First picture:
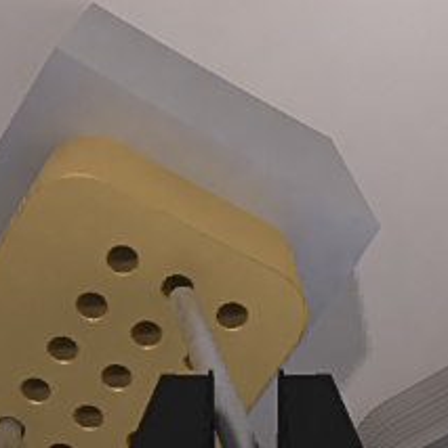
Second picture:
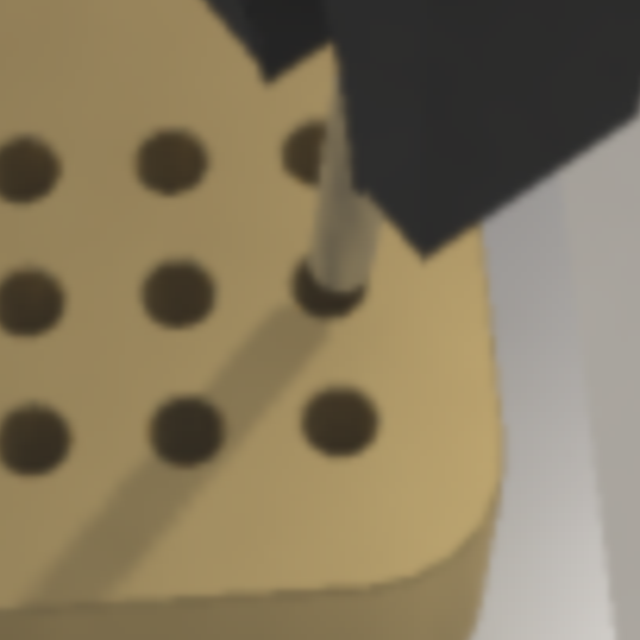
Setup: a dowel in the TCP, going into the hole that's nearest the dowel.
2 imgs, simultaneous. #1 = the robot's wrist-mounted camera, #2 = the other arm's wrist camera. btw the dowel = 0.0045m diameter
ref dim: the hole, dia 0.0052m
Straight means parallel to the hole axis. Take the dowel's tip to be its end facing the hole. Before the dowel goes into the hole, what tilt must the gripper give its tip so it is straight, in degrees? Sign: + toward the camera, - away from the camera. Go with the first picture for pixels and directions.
-4°
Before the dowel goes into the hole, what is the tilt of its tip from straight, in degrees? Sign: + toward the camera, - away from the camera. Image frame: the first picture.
+4°
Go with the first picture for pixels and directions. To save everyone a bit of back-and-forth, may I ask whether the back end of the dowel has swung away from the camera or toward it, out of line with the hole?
Away
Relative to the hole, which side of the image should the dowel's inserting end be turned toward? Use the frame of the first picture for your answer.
Right
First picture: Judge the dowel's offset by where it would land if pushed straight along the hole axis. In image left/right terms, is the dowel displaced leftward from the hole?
No
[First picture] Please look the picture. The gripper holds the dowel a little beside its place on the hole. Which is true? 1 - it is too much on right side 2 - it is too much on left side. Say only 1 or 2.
1
